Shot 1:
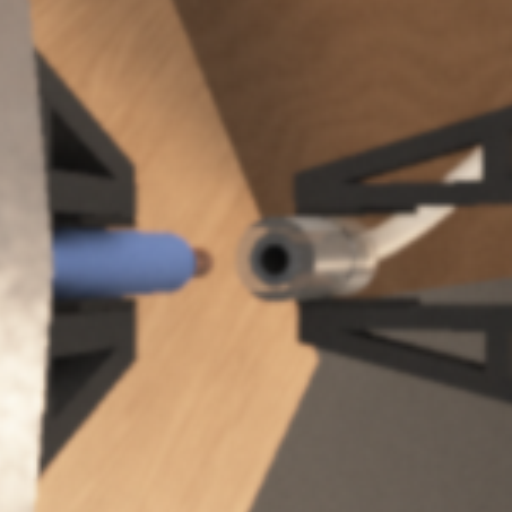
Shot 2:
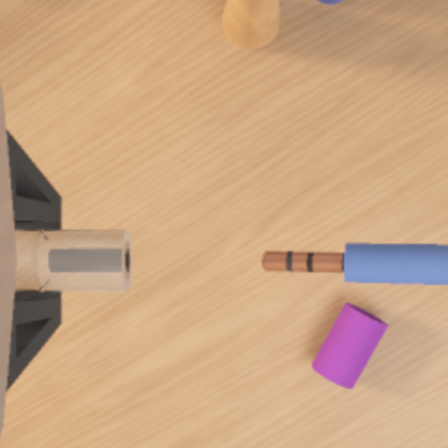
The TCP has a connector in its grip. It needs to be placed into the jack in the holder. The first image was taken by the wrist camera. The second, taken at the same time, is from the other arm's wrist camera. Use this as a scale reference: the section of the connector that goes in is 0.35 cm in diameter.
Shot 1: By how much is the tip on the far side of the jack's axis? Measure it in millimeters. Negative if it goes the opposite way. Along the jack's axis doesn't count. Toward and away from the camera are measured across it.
0
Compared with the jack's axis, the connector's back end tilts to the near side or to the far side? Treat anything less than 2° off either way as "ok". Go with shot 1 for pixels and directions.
Near side
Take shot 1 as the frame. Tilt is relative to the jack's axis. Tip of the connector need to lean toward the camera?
Yes
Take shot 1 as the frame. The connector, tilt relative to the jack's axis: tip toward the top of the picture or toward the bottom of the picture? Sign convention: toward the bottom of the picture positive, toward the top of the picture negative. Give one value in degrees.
+1
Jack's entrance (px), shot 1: (274, 259)
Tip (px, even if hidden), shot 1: (200, 262)
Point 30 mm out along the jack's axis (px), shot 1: (180, 264)
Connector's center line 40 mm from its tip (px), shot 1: (87, 263)
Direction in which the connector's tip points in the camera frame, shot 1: [0.25, -0.01, 0.97]
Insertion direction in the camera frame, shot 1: [0.38, -0.03, 0.92]
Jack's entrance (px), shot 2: (127, 260)
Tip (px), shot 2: (263, 261)
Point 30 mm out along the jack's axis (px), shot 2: (298, 260)
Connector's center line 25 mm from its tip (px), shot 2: (414, 264)
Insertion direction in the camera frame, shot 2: [-0.98, 0.00, 0.18]
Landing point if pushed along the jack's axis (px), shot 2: (127, 261)
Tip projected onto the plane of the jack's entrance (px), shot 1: (274, 258)
